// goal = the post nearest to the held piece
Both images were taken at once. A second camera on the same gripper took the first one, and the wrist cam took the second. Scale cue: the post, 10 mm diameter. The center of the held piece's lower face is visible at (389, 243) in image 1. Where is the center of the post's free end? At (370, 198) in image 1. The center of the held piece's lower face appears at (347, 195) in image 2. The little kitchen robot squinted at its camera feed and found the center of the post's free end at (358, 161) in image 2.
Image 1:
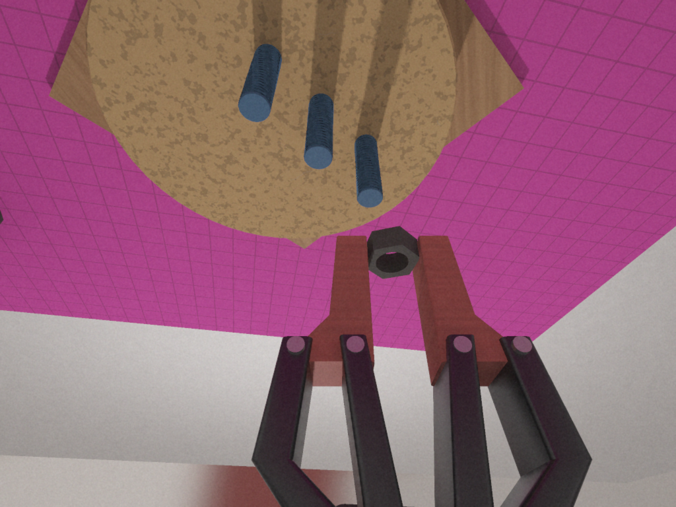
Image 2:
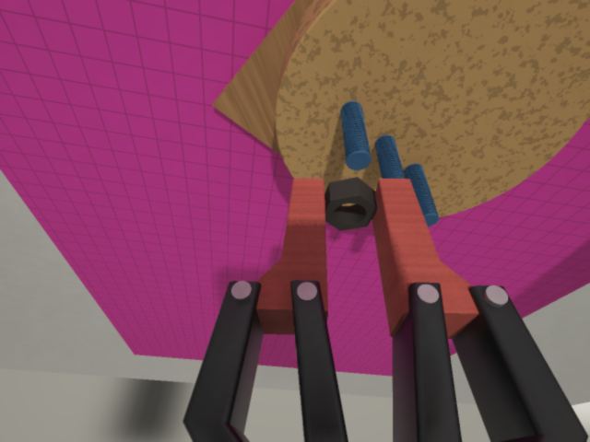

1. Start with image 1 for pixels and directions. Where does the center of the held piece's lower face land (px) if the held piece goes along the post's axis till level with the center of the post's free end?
(385, 203)
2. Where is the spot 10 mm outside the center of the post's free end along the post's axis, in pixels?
(371, 217)
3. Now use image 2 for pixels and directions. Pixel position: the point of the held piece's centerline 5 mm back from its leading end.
(348, 206)
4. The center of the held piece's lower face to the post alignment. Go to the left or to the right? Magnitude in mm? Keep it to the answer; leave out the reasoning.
5.2 mm right
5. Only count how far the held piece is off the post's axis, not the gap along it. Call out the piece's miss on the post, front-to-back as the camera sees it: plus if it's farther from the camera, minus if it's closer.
-3.5 mm
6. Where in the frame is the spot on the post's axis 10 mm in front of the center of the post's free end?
(361, 179)
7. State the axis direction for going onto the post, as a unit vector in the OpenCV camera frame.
[0.03, -0.78, 0.63]
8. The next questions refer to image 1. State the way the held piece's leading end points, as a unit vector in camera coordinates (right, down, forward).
[0.00, -0.76, 0.65]
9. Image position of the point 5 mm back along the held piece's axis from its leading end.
(391, 254)
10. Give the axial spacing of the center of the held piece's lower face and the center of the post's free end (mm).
20.4
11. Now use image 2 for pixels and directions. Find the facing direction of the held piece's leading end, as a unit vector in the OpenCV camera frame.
[0.03, -0.78, 0.63]
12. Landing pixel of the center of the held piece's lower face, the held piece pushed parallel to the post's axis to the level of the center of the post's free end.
(343, 156)
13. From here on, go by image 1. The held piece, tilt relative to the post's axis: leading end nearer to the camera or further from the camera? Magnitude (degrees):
0°
